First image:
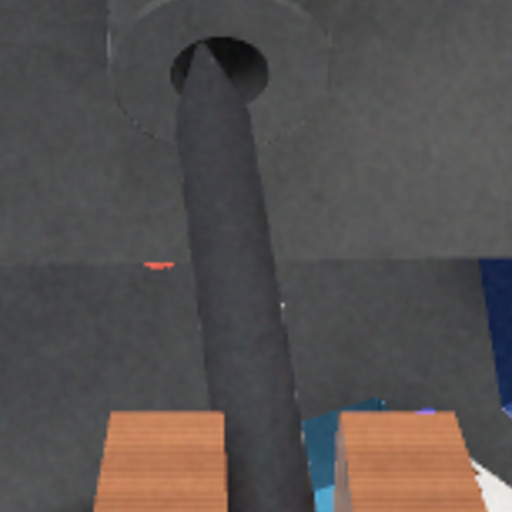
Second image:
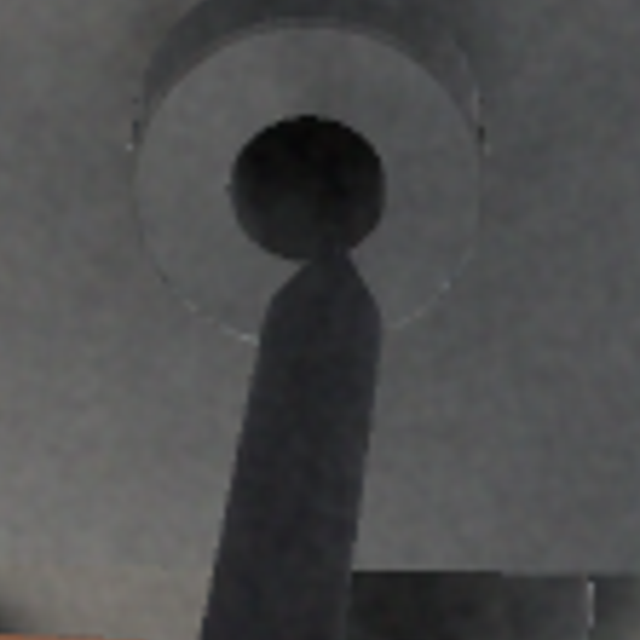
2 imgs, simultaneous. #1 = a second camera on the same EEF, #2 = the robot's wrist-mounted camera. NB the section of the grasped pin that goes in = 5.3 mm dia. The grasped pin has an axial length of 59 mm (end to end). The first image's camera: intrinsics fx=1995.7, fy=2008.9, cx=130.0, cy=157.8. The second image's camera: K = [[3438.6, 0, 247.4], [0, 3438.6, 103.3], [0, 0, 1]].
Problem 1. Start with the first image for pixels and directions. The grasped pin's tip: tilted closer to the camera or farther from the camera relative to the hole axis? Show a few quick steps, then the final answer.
Tip at (201,46)
30 mm back along its center line: (247,360)
If it were straight, that would be at (209,373)
The difference has a component of 10.4 px closer to the camera
At about 10.5 px/mm, that's 10.4 / 10.5 = 1.0 mm
Its tail end leans asin(1.0 / 30) = 2° that way, so its tip points farther from the camera
Answer: farther

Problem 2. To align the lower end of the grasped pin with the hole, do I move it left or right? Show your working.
Tip at (201,46), hole at (220,74)
Gap along the axis ≈ 0.2 mm
Pushed straight in, it lands at (201,45)
Its miss has a component of 17.9 px left
Scale that way ≈ 13.78 px/mm
Offset = 17.9 / 13.78 = 1.3 mm
Answer: right

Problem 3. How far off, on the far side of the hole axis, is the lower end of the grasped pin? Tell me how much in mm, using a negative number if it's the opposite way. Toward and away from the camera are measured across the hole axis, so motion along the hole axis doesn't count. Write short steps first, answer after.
The first image: tip at (201,46), hole at (220,74)
The second image: tip at (336,249), hole at (308,189)
Let g be the gap along the axis, d the offset away from the first image's camera, and s the offset to the right in the first image
s ≈ -1.3 mm
In the first image it looks -2.0 mm out along the axis: 0.67 g + 0.74 d = -2.0
In the second image it looks 2.7 mm out along the axis: 0.38 g - 0.92 d = 2.7
Solving: g = 0.2 mm, d = -2.9 mm
Answer: -2.9

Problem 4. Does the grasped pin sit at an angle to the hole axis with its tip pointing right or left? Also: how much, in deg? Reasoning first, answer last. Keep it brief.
Tip at (201,46)
30 mm back along its center line: (247,360)
If it were straight, that would be at (209,373)
The difference has a component of 38.7 px right
At about 16.36 px/mm, that's 38.7 / 16.36 = 2.4 mm
Its tail end leans asin(2.4 / 30) = 5° that way, so its tip points left
Answer: 5° left

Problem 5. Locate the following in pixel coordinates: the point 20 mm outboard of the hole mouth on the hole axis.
(226,279)

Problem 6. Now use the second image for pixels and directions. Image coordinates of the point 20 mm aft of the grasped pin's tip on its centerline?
(301,460)

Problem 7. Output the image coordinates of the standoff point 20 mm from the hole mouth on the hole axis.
(308,380)

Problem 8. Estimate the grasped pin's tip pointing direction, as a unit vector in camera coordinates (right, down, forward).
[0.09, -0.39, 0.92]

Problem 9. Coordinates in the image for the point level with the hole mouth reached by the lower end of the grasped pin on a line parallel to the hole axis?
(336,247)
